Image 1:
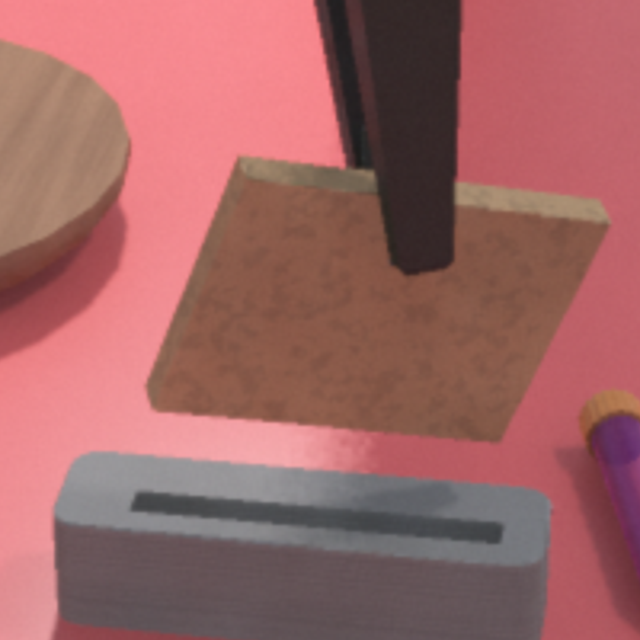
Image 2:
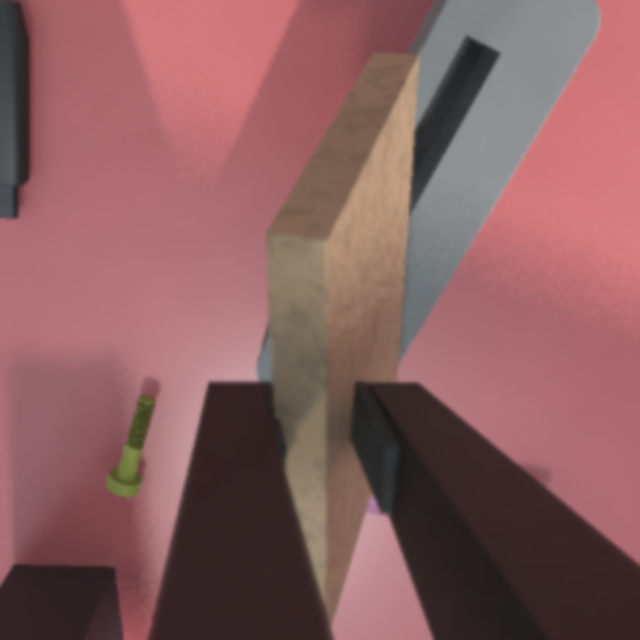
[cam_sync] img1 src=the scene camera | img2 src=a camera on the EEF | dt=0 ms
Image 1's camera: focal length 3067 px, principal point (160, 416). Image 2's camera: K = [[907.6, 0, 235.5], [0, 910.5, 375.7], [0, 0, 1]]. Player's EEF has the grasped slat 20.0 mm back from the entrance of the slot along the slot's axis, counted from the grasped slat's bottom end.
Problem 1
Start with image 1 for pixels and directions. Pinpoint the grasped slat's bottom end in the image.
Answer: (325, 416)

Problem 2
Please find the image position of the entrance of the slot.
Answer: (315, 517)

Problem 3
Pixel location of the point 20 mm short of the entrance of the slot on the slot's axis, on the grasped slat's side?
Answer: (315, 415)

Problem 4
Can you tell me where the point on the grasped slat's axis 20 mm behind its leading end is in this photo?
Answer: (367, 324)

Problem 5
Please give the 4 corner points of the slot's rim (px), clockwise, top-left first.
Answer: (136, 490), (504, 523), (500, 544), (128, 511)

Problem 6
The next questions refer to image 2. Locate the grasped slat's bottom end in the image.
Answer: (386, 258)

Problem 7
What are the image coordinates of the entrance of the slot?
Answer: (387, 219)

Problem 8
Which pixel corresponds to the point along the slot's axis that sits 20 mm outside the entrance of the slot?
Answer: (390, 249)

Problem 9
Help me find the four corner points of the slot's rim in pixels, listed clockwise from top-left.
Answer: (466, 34), (501, 52), (320, 376), (289, 361)

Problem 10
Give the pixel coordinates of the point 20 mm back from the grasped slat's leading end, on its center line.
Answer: (356, 334)

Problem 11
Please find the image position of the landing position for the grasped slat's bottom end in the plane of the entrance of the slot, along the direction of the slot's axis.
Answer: (382, 227)

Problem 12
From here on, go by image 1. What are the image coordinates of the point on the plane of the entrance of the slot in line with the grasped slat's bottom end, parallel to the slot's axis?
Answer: (324, 517)

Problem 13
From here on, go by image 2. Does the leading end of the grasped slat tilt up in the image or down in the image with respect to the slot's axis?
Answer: up

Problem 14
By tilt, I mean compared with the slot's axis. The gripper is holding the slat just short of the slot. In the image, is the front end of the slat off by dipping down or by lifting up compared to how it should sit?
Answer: up

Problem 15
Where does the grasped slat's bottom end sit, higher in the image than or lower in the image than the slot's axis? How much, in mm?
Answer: 1 mm lower

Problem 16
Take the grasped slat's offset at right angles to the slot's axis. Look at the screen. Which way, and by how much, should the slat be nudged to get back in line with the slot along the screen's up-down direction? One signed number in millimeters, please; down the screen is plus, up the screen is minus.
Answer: -1 mm

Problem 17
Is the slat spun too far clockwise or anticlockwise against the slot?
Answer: anticlockwise

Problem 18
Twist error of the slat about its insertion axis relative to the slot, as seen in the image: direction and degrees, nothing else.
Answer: counterclockwise 25°

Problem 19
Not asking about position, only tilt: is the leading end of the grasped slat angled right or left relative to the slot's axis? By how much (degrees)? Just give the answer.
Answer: 12° right

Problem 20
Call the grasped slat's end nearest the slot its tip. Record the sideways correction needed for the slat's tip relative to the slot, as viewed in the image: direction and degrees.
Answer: Left, 12°

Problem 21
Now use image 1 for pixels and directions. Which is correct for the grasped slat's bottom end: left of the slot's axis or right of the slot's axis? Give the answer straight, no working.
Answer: right

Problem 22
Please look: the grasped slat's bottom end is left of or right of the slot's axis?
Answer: right
